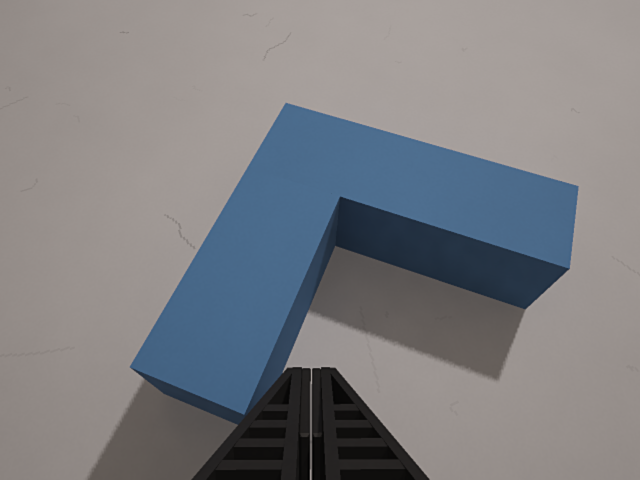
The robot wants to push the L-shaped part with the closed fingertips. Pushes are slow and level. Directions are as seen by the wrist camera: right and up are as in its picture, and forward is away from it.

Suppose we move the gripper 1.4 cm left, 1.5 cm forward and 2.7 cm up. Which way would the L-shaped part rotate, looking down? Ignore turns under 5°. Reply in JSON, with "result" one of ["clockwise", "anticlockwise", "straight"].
{"result": "clockwise"}

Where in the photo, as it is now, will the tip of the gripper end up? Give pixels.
(253, 259)

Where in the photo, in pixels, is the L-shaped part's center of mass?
(346, 238)

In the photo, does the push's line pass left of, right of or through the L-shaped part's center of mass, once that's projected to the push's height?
Left of it

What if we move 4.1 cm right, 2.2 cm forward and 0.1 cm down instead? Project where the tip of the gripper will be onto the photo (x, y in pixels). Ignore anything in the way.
(478, 370)

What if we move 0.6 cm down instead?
(311, 424)

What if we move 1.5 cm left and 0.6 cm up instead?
(238, 366)
